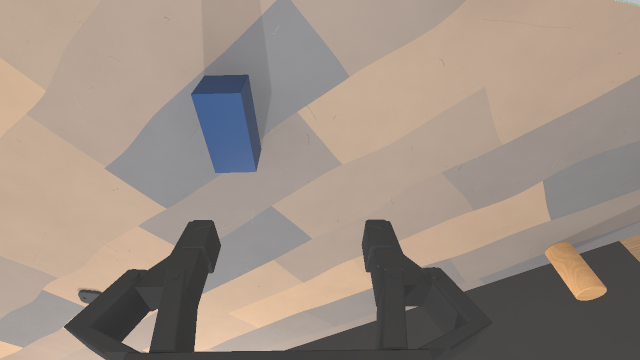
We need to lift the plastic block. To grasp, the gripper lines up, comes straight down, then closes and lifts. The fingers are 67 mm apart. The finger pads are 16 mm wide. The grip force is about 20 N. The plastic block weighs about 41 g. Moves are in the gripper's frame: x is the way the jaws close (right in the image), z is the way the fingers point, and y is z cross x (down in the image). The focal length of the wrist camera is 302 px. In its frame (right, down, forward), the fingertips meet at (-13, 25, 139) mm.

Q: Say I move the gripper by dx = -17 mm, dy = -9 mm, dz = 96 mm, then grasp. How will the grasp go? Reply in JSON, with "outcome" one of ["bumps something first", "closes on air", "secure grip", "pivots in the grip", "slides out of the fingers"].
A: {"outcome": "bumps something first"}

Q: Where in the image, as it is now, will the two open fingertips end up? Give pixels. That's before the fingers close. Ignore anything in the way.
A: (223, 115) and (321, 115)

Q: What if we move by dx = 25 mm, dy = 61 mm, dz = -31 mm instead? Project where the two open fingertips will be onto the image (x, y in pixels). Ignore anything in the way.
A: (276, 357) and (405, 355)

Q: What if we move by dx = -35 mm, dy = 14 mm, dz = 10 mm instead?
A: (158, 236) and (290, 236)
